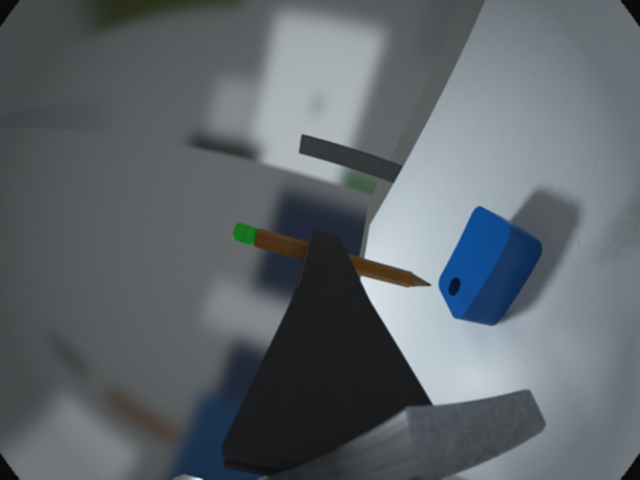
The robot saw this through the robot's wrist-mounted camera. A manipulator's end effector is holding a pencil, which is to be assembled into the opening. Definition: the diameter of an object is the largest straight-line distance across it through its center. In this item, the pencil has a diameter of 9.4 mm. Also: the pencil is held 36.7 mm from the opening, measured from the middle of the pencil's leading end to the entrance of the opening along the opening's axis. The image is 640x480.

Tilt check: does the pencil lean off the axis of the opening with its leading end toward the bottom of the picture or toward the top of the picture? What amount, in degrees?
up, 1°

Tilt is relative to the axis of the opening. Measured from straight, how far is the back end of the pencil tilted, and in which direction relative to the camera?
8°, toward the camera

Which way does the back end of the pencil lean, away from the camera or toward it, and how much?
Toward the camera, 8 degrees.

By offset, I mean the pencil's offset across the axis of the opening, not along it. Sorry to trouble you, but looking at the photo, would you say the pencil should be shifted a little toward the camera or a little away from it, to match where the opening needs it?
away

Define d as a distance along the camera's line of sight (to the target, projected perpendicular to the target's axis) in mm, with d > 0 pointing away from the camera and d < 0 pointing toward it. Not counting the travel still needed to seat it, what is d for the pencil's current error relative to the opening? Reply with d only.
-29
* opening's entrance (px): (454, 286)
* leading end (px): (431, 285)
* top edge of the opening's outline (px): (456, 277)
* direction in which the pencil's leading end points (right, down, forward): [0.95, 0.28, 0.15]
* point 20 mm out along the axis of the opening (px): (433, 280)
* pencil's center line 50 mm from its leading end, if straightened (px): (353, 262)
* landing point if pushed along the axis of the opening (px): (475, 297)
